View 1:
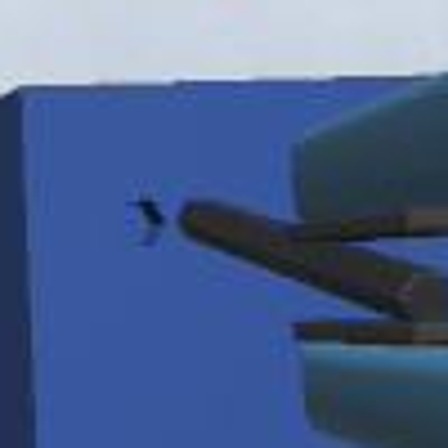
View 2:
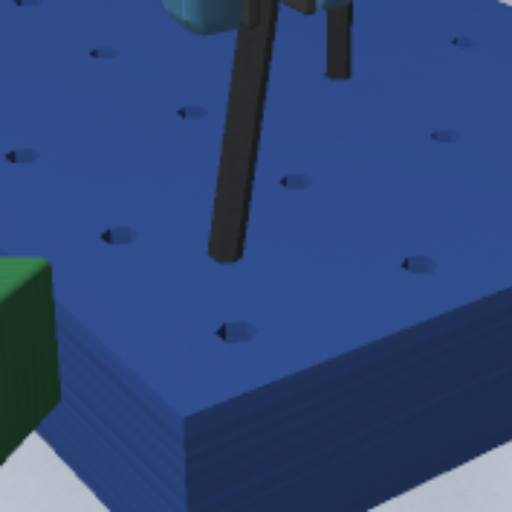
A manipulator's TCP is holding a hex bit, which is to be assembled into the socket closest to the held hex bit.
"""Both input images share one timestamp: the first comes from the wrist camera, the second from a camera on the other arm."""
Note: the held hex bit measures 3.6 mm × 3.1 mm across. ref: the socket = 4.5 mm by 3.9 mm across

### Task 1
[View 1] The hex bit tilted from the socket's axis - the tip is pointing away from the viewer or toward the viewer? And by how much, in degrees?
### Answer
1.6 degrees away
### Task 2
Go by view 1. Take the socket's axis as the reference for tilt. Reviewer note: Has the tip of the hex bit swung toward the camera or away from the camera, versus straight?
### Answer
The tip has swung 1.6° away from the camera.
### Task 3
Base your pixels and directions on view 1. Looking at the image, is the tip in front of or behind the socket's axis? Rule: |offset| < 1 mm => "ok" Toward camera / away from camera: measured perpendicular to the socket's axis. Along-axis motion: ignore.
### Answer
behind
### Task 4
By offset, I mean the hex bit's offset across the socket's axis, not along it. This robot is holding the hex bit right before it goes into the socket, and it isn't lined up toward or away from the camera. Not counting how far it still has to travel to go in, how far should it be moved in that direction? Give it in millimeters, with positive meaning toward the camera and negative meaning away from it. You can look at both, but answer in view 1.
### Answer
+2 mm
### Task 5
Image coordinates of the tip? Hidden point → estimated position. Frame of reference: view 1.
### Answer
(196, 217)
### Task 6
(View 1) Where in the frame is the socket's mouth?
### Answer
(140, 223)
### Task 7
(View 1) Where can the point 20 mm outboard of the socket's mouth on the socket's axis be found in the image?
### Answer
(222, 212)
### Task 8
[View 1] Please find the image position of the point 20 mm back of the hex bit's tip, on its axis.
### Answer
(290, 250)
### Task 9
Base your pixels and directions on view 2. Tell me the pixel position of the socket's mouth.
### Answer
(237, 332)
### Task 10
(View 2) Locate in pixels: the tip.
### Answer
(224, 257)
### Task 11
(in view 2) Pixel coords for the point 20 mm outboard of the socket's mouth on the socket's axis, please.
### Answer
(234, 160)
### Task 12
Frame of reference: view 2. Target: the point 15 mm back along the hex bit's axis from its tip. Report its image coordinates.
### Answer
(243, 121)
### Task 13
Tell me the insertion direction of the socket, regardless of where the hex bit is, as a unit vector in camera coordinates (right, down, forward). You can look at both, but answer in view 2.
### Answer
[-0.07, 0.89, 0.45]
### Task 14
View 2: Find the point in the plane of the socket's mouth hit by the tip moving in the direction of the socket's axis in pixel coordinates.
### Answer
(226, 323)
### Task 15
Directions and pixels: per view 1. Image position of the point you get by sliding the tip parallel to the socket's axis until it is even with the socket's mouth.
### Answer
(164, 222)
